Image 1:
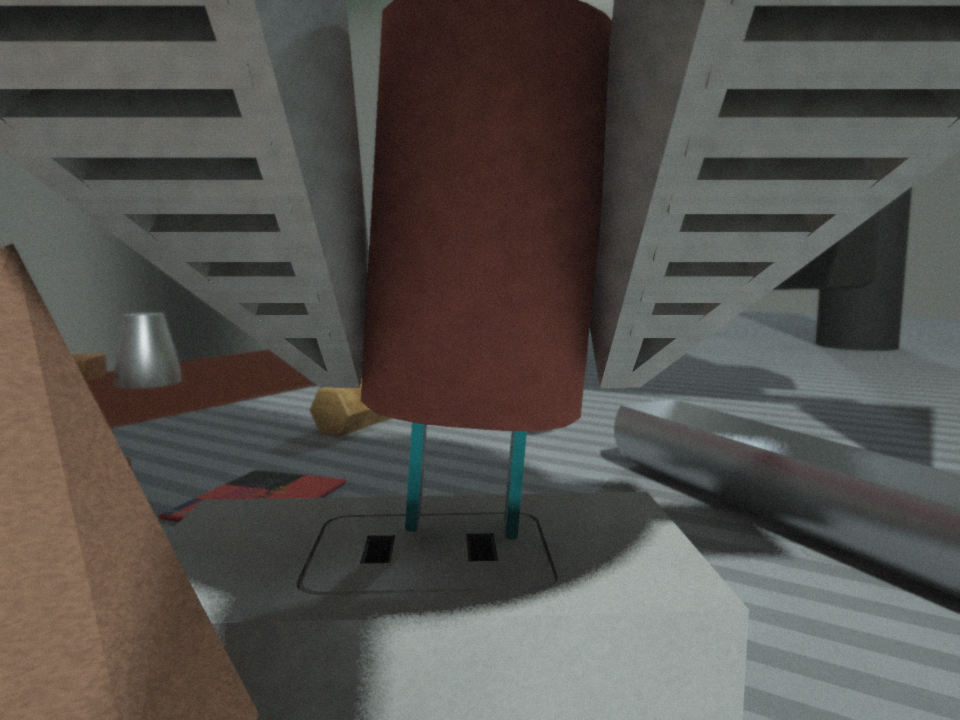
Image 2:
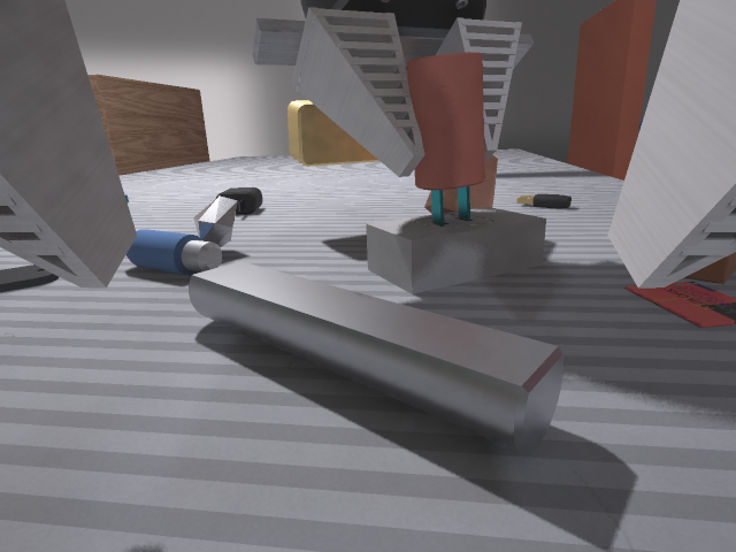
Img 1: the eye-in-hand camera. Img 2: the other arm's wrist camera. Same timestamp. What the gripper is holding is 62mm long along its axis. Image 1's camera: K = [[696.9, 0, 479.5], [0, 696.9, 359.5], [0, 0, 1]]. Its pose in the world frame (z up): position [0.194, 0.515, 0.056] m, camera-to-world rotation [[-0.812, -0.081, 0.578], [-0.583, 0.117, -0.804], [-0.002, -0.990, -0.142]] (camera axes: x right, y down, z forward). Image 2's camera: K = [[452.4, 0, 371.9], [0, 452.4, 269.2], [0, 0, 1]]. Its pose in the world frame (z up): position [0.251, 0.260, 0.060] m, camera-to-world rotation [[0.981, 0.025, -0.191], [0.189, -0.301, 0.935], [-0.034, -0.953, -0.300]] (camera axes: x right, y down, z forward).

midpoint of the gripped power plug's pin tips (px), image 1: [461, 527]
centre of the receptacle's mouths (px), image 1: [430, 547]
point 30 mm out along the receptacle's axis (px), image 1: [426, 304]
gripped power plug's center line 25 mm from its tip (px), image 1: [476, 336]
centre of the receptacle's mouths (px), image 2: [452, 220]
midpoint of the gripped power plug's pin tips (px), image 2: [451, 222]
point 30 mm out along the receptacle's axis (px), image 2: [454, 147]
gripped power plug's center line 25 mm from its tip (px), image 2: [448, 160]
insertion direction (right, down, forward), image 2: [0.03, 0.95, 0.30]
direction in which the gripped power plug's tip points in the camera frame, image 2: [0.10, 0.94, 0.33]
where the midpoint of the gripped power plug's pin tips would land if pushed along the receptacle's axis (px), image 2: [451, 223]
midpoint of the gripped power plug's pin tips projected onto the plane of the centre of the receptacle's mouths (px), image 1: [461, 532]

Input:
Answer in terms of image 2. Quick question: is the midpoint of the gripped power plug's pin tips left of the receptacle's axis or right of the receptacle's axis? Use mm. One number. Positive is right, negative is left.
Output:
-0.4

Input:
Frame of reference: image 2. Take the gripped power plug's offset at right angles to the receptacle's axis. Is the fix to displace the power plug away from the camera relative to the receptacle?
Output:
Yes

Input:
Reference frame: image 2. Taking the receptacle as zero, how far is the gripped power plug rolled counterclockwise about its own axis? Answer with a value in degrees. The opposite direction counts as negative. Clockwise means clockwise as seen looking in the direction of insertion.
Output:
-2.7

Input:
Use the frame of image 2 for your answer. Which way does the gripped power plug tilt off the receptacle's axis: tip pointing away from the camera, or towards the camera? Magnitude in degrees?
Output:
away, 2.9°

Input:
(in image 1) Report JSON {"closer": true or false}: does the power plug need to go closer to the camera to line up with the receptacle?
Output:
{"closer": true}
